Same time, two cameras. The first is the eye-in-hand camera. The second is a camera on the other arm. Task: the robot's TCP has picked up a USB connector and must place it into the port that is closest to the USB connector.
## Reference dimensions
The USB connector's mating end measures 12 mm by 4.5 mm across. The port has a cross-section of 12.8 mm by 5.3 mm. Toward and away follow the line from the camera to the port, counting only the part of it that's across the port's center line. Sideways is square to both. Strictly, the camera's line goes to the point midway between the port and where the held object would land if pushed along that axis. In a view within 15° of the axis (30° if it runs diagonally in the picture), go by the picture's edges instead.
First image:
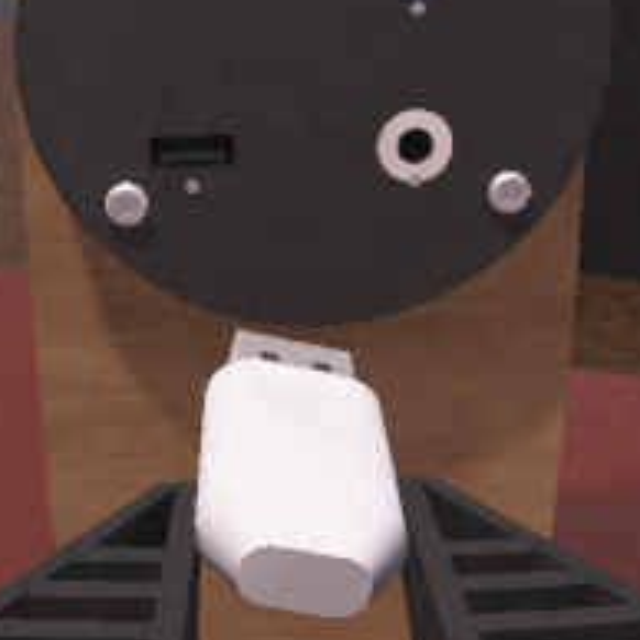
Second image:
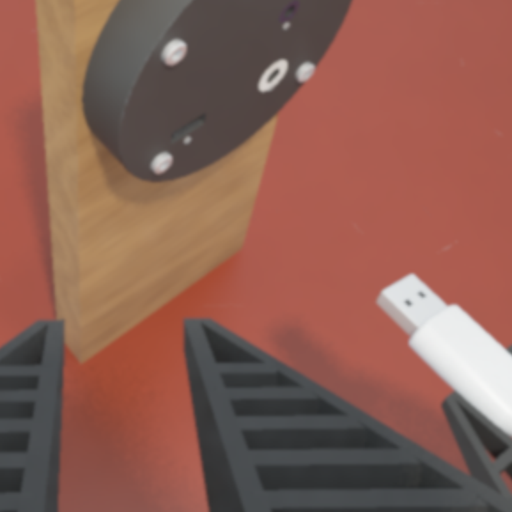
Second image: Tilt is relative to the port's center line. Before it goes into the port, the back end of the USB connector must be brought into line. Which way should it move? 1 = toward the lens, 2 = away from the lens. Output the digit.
2

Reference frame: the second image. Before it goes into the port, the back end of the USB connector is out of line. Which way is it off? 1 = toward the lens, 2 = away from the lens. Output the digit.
1

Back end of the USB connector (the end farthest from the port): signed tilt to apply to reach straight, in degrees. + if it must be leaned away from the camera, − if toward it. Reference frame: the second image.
5°

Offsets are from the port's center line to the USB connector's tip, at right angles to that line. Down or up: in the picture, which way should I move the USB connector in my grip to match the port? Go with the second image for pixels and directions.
down

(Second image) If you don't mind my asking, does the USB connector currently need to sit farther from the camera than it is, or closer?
closer
